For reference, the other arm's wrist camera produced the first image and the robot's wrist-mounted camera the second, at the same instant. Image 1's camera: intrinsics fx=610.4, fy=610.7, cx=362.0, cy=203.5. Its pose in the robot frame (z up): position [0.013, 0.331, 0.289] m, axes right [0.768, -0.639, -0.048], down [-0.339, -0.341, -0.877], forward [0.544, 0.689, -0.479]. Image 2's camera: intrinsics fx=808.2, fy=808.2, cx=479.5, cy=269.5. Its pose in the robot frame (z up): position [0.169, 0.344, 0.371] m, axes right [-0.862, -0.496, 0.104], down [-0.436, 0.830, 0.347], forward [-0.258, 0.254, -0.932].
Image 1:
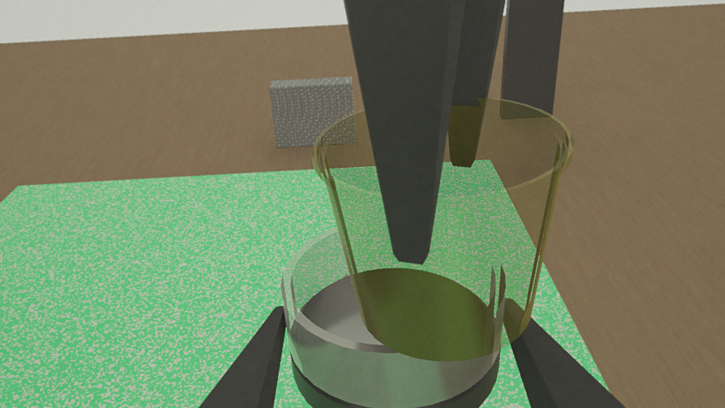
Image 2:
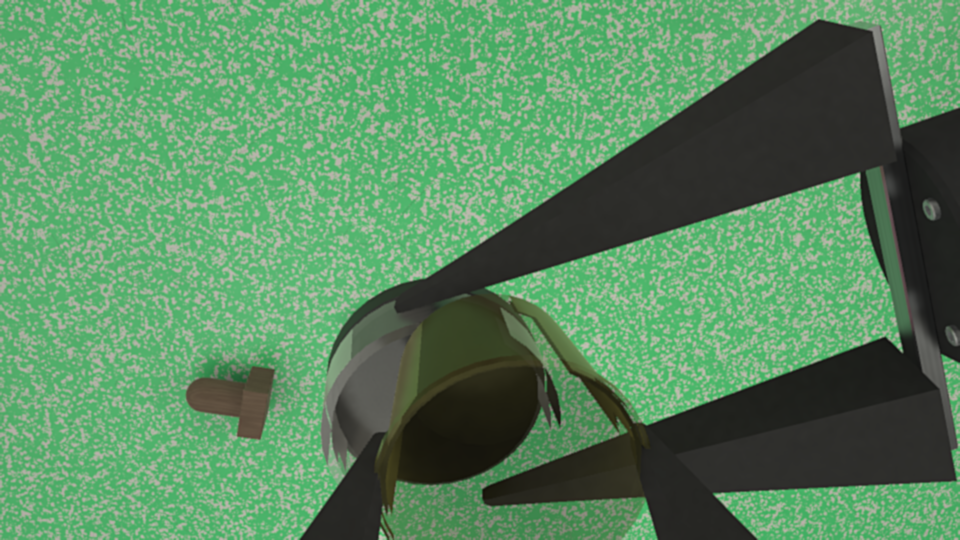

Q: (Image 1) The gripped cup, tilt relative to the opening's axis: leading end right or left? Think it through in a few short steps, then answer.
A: Leading end at (444, 301)
30 mm back along its center line: (440, 196)
If it were straight, that would be at (446, 197)
The difference has a component of 5.5 px left
At about 4.41 px/mm, that's 5.5 / 4.41 = 1.2 mm
Its tail end leans asin(1.2 / 30) = 2° that way, so its leading end points right
=> right
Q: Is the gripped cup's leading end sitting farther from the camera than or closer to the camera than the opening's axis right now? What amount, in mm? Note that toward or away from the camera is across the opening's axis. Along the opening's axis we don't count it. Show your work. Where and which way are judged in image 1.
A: Image 1: leading end at (444, 301), opening at (392, 274)
Image 2: leading end at (486, 372), opening at (443, 430)
Let g be the gap along the axis, d the offset away from image 1's camera, and s the offset to the right in image 1
s ≈ 13.7 mm
In image 1 it looks -7.1 mm out along the axis: 0.8 g + 0.59 d - 0.03 s = -7.1
In image 2 it looks 12.7 mm across the axis (right is positive): -0.99 d - 0.16 s = 12.7
Solving: g = 2.7 mm, d = -15.0 mm
=> closer, 15.0 mm
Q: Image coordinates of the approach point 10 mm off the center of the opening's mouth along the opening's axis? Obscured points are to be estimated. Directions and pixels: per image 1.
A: (391, 244)
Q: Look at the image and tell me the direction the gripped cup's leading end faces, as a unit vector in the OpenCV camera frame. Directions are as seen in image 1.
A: [0.09, 0.87, 0.48]
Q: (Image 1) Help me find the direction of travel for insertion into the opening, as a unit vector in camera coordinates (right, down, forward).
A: [0.05, 0.87, 0.50]
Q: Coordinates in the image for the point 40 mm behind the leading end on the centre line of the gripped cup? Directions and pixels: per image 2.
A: (511, 470)
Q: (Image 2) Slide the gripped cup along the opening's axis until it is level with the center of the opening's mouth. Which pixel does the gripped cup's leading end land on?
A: (484, 367)
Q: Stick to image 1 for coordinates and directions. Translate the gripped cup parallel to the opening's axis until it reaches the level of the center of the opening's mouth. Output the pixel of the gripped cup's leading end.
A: (443, 310)
